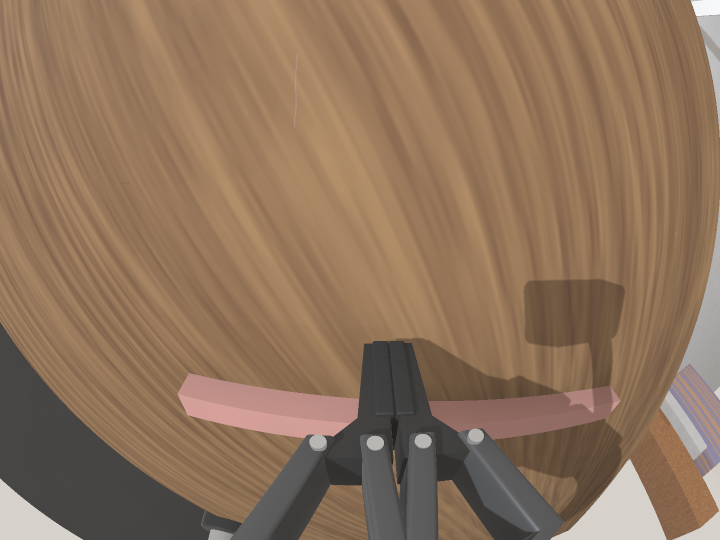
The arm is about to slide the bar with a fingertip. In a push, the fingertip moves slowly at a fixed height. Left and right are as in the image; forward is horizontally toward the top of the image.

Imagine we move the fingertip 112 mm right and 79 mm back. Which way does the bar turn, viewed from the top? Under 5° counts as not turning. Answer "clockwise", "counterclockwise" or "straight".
clockwise

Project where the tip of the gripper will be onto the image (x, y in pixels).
(545, 433)

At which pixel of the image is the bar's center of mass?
(438, 422)

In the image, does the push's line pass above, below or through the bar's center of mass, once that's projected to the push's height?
Above it

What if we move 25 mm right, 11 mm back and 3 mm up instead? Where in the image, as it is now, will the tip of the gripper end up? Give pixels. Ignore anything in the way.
(444, 384)

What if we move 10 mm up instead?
(388, 380)
